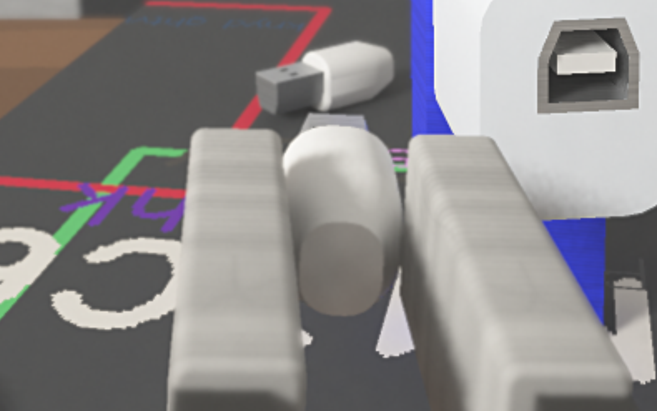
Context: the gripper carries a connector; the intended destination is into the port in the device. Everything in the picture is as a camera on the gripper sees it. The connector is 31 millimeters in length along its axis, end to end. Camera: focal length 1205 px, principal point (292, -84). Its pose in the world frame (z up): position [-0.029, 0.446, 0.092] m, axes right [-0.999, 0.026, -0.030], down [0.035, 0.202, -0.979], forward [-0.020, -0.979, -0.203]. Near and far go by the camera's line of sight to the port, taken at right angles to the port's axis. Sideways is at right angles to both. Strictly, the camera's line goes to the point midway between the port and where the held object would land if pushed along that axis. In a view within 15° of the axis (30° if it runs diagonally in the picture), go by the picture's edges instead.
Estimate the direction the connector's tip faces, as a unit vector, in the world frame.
[-0.04, -1.00, -0.08]

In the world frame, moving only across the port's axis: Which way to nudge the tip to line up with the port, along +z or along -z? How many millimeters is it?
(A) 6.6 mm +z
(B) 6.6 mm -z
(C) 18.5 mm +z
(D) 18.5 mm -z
A

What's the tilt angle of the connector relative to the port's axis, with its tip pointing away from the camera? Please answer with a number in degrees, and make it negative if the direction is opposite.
6

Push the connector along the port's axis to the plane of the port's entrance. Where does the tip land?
(331, 137)

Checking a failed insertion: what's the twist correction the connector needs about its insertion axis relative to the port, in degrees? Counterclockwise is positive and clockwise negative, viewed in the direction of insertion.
4°

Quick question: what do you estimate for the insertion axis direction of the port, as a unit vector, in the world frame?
[0.04, -1.00, 0.00]

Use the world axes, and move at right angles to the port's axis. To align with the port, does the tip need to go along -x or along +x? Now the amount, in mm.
-x, 27.6 mm

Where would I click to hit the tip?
(334, 148)

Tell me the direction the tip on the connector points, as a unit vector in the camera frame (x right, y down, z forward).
[0.02, -0.12, 0.99]

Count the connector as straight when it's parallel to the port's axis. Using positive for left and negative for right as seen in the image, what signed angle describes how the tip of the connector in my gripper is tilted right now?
-2°

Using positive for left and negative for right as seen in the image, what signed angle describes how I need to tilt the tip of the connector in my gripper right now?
2°

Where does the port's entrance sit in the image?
(588, 65)

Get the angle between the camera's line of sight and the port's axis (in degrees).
25°

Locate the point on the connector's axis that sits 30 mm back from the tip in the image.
(340, 266)
